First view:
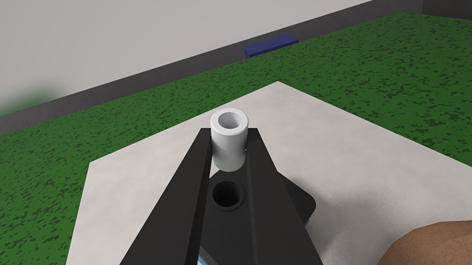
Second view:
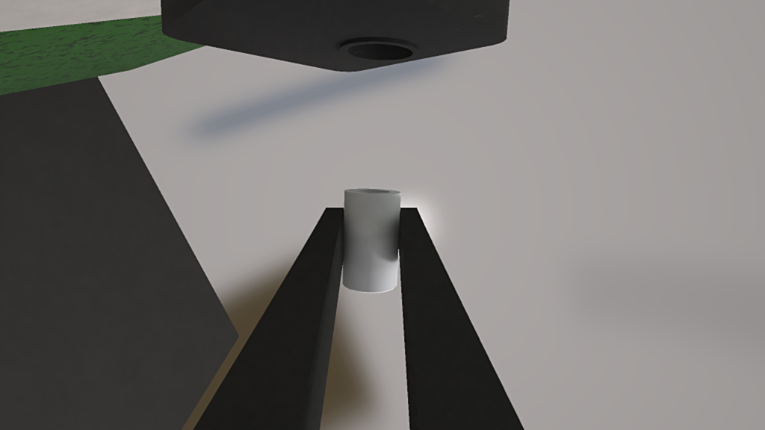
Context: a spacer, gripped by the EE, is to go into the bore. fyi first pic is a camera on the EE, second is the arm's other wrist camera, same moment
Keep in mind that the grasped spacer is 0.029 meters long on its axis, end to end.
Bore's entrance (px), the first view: [226, 193]
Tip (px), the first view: [228, 158]
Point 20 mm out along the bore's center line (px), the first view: [226, 177]
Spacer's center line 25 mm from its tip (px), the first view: [229, 125]
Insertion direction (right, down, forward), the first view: [-0.04, 0.67, 0.75]
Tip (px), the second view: [372, 191]
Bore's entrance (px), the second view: [380, 52]
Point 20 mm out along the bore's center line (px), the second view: [377, 125]
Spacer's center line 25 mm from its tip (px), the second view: [370, 273]
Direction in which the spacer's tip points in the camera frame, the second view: [0.04, -0.99, -0.15]
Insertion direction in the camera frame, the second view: [0.04, -0.99, -0.15]
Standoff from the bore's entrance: 38.9 mm
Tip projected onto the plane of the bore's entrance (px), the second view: [377, 52]
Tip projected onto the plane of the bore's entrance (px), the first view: [227, 193]
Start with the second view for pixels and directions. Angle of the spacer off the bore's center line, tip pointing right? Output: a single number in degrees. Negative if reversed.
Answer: 0
